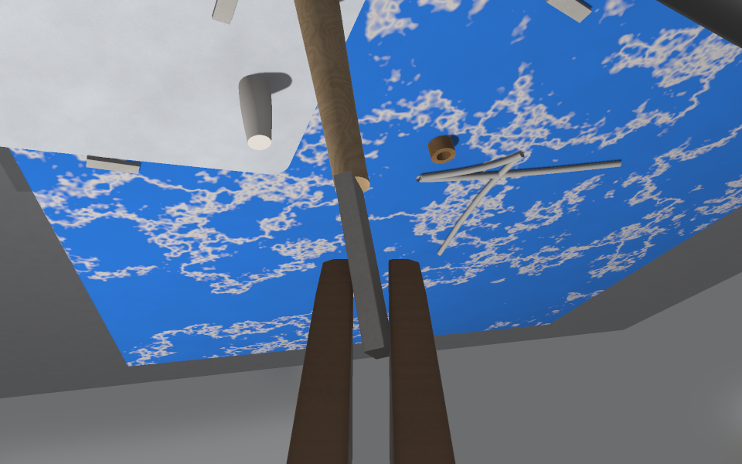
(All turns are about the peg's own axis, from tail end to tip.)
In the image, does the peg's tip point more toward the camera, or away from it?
Away
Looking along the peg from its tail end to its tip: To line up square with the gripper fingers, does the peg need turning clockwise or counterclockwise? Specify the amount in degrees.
14° clockwise
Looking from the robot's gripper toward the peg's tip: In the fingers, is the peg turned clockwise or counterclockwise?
Counterclockwise
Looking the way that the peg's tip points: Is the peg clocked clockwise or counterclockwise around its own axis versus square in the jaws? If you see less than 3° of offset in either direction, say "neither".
Counterclockwise
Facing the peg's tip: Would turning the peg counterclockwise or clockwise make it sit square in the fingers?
Counterclockwise
